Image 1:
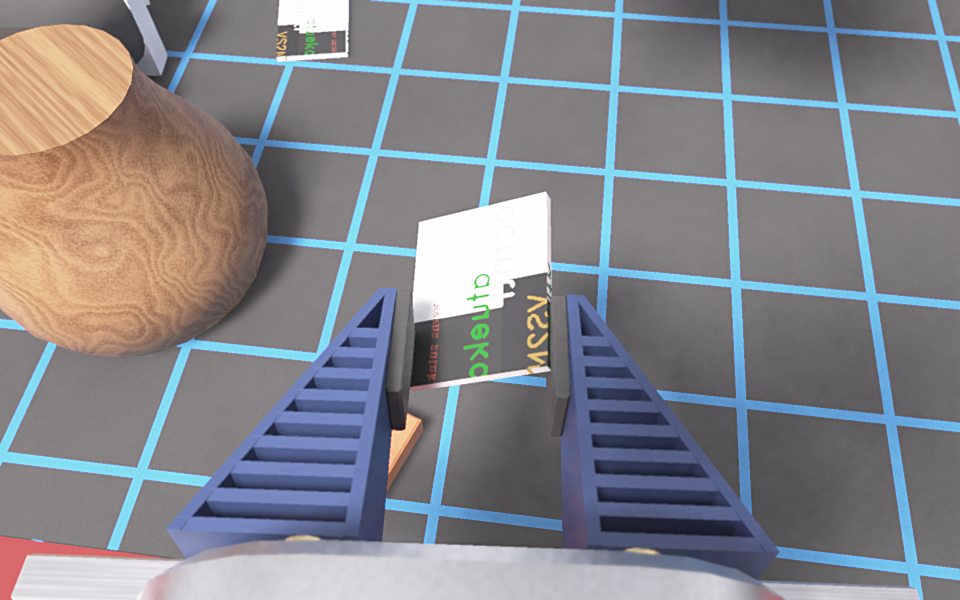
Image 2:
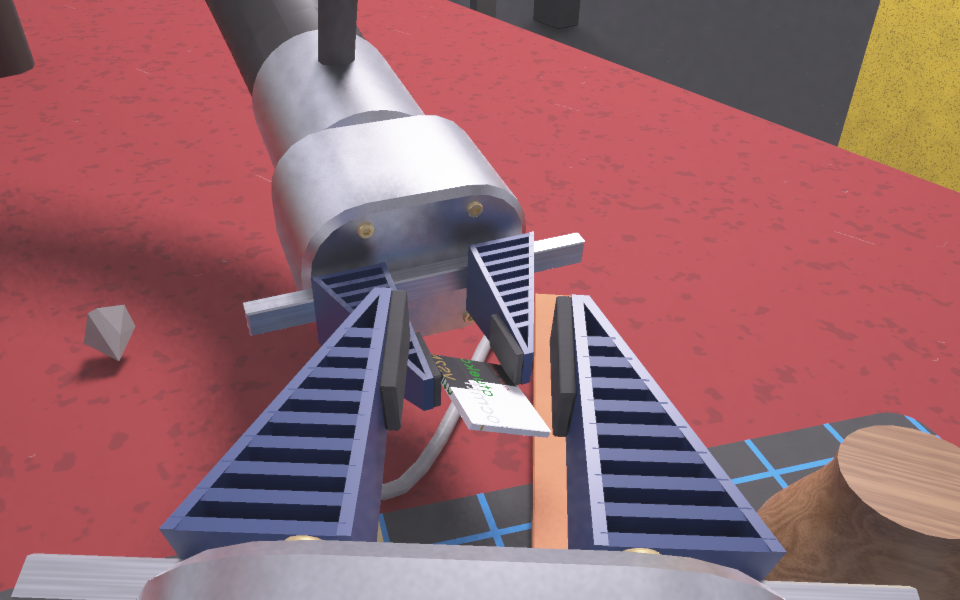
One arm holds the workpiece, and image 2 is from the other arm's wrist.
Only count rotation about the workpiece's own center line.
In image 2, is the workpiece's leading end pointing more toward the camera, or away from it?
Toward
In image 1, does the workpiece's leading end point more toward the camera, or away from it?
Away
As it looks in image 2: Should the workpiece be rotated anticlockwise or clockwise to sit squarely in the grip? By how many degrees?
Anticlockwise, 25°
